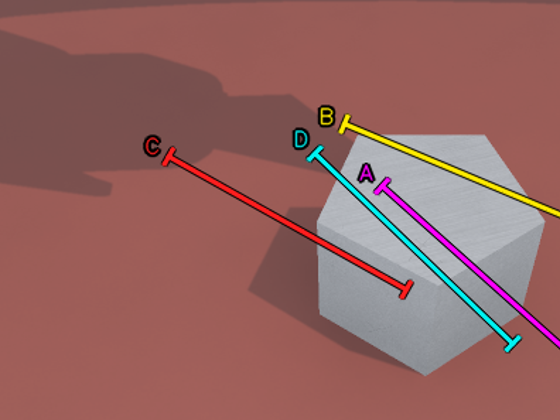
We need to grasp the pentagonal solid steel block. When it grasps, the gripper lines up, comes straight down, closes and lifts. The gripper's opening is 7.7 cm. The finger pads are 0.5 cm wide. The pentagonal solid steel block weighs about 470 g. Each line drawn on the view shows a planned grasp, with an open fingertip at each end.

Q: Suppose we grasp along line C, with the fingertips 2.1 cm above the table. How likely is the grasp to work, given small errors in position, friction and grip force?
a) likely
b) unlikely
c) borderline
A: b
